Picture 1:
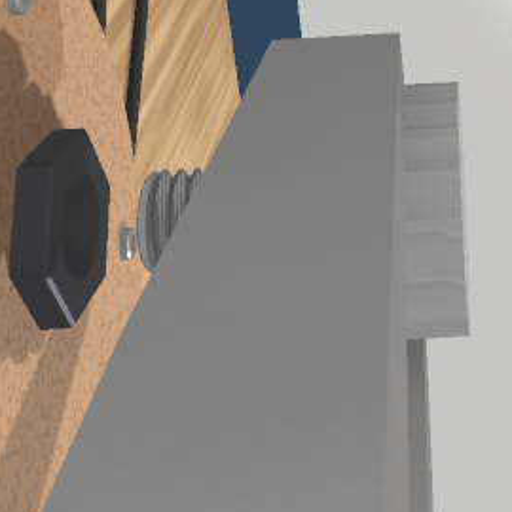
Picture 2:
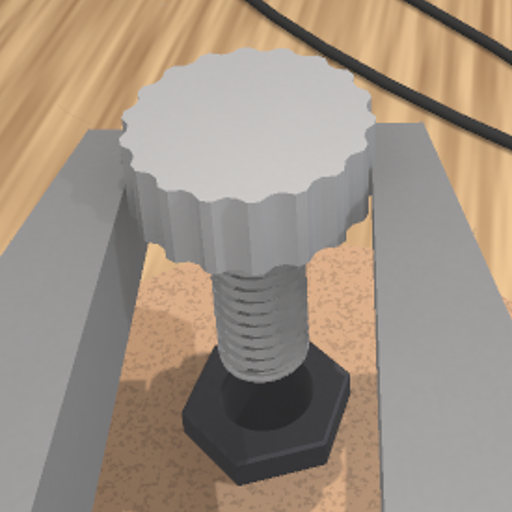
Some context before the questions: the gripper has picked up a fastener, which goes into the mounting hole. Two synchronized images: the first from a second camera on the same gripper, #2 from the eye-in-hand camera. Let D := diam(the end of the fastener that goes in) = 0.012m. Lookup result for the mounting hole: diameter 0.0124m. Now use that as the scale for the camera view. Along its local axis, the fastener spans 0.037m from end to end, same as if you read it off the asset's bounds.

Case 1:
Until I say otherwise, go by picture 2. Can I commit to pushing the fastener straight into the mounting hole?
Yes. It's lined up and straight, so slide it straight in.
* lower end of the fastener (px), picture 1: (150, 221)
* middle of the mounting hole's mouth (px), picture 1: (81, 225)
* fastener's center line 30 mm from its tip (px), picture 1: (408, 208)
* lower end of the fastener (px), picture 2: (264, 347)
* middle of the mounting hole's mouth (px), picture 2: (267, 390)
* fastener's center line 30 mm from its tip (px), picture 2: (251, 162)
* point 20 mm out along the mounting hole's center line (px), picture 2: (258, 278)
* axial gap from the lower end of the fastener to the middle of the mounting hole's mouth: 8.1 mm
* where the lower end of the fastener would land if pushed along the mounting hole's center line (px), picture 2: (267, 390)
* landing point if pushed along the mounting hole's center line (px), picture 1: (81, 225)
